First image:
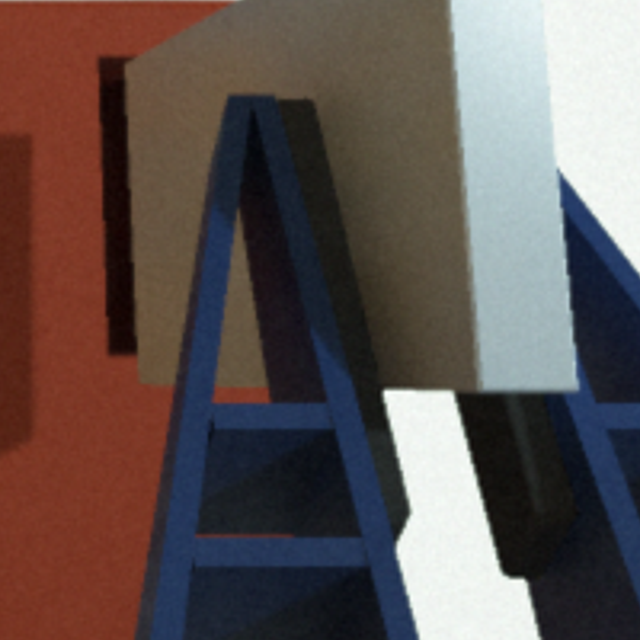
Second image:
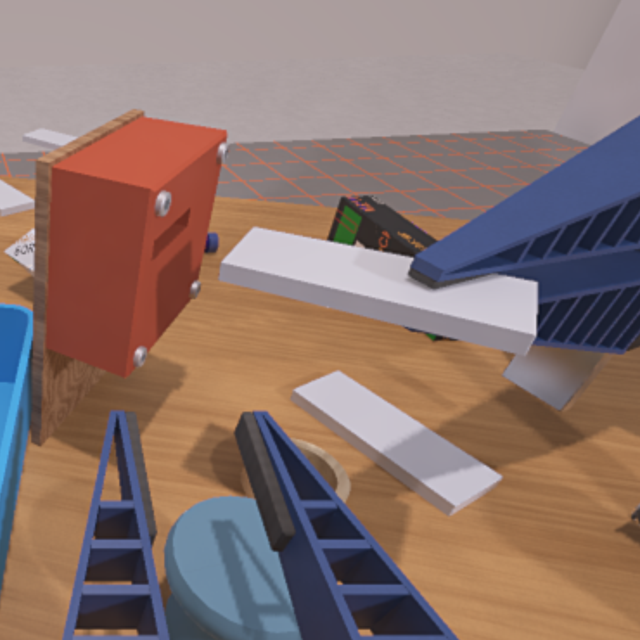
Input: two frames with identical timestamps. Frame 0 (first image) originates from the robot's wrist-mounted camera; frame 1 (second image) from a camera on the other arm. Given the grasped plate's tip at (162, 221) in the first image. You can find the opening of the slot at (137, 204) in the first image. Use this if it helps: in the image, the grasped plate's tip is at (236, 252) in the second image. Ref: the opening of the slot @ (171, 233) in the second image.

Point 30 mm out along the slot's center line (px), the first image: (218, 187)
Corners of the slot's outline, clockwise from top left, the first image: (97, 56), (165, 56), (177, 356), (107, 357)
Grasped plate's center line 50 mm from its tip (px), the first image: (391, 162)
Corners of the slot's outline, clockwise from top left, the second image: (154, 240), (191, 206), (187, 226), (151, 262)
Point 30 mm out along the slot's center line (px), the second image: (279, 260)
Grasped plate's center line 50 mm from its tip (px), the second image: (448, 298)
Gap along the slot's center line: 18.3 mm
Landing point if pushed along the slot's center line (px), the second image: (173, 236)
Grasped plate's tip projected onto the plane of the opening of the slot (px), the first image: (118, 228)
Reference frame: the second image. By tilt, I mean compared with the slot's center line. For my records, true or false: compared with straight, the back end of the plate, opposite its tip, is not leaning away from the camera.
True
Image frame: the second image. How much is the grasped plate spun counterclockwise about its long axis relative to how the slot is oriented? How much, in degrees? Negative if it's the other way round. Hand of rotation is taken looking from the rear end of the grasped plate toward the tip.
0
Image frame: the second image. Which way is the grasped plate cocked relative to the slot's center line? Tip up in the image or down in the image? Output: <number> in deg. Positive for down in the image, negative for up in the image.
2
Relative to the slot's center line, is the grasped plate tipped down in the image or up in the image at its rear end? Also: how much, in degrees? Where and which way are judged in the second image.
Up, 2°
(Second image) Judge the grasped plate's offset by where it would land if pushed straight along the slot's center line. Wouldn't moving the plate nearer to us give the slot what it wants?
Yes
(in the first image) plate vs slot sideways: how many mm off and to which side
1.9 mm, left
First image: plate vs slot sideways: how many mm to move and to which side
1.9 mm, right
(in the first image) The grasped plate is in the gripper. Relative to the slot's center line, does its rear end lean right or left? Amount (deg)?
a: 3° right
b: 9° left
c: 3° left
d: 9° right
a
